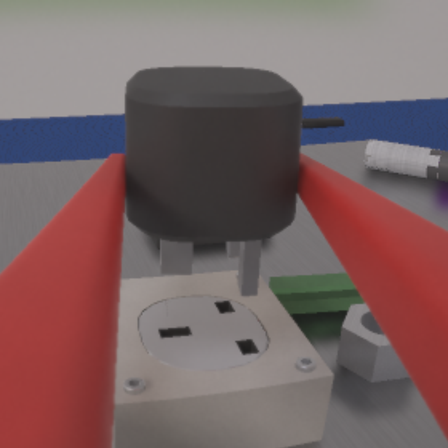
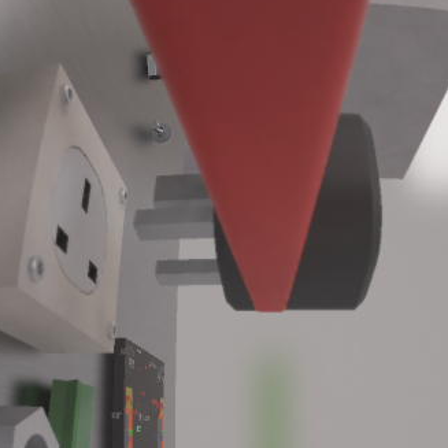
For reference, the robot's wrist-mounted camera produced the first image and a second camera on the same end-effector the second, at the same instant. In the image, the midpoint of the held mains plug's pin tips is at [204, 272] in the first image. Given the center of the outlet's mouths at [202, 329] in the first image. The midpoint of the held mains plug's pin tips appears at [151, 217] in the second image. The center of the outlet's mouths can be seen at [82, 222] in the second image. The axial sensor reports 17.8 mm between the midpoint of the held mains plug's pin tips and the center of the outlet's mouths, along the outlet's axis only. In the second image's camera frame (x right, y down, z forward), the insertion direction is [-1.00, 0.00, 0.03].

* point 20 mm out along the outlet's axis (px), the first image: [205, 265]
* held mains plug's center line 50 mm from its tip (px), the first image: [210, 83]
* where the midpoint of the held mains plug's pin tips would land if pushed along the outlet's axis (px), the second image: [82, 221]
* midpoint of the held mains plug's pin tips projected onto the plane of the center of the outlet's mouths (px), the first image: [201, 329]
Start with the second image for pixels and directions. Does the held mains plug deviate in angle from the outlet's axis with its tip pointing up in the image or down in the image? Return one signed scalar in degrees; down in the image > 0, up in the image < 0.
0
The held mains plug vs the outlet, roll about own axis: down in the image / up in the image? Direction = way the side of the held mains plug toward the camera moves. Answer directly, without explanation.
up
